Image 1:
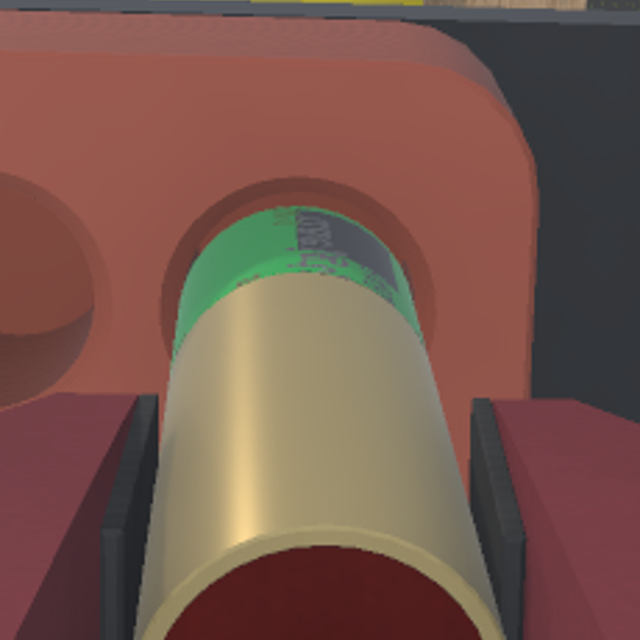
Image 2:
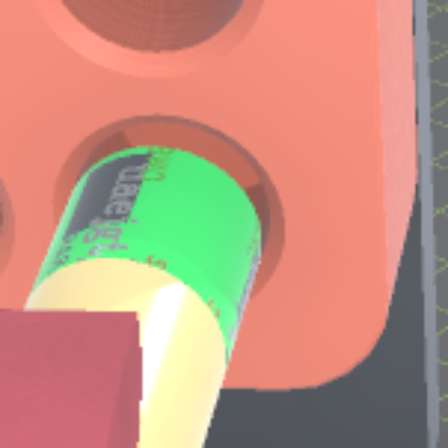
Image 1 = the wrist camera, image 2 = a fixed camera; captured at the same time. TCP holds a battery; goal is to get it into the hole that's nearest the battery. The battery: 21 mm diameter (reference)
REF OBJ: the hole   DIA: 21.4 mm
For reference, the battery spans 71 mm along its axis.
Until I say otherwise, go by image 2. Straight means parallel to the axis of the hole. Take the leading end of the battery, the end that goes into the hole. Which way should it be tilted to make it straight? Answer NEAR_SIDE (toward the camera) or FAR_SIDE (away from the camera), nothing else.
FAR_SIDE
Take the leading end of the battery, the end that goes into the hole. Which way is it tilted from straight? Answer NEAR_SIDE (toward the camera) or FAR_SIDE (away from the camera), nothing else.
NEAR_SIDE
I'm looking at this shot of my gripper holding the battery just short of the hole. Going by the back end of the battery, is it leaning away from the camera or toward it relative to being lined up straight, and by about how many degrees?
Away from the camera, 2°
